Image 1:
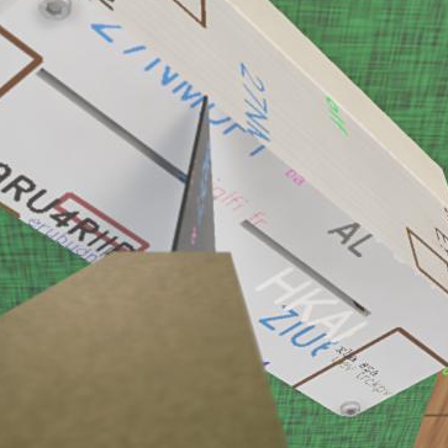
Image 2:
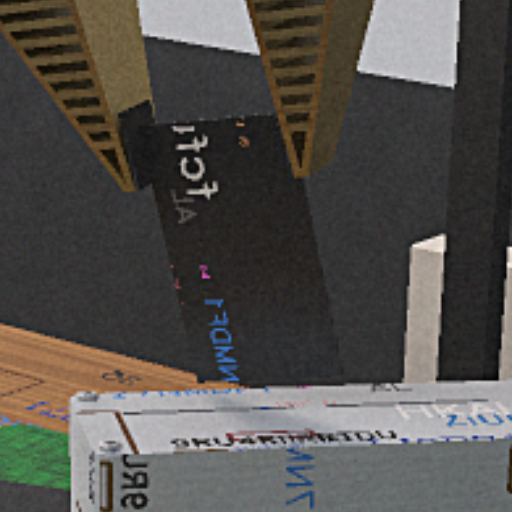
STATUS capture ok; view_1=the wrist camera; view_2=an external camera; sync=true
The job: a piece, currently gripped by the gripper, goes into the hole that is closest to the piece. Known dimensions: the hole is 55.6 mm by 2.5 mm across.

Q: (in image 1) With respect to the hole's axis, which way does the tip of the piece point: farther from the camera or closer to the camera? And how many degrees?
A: Farther, 12°

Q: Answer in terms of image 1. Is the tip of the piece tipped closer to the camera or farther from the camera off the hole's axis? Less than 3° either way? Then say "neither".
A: Farther

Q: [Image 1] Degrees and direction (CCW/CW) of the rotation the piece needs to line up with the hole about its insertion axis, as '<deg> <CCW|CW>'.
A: 40 CCW

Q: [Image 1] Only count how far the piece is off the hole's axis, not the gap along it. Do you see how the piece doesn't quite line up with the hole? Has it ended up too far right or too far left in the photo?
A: It's ended up too far right.

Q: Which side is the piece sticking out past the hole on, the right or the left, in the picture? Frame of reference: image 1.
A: right

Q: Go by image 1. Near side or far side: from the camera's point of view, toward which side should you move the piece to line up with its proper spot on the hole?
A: Near side

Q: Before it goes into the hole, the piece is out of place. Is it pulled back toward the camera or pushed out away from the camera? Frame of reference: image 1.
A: Pushed out

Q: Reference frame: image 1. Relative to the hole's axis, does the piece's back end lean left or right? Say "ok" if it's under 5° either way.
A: Left

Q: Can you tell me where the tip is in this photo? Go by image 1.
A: [211, 197]

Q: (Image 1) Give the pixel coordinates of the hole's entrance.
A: [132, 140]

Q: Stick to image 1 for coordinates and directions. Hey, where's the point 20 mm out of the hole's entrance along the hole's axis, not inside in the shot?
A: [128, 201]

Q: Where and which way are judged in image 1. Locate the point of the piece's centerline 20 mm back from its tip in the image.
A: [203, 247]

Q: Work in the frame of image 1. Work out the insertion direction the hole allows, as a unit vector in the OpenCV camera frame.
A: [-0.10, -0.63, 0.77]

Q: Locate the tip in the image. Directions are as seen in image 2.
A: [270, 379]

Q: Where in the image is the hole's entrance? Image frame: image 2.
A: [209, 410]

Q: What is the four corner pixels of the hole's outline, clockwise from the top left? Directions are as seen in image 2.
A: [121, 412], [293, 406], [295, 408], [123, 414]

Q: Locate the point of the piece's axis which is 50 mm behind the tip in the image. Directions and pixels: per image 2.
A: [237, 231]

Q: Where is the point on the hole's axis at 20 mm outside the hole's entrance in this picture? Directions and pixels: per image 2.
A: [211, 350]

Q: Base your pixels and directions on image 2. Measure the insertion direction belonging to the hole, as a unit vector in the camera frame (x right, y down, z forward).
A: [-0.07, 0.93, 0.35]

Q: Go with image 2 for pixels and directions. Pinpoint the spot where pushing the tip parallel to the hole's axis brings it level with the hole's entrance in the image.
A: [269, 402]

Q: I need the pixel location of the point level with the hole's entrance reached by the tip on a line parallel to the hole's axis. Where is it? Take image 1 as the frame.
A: [210, 175]
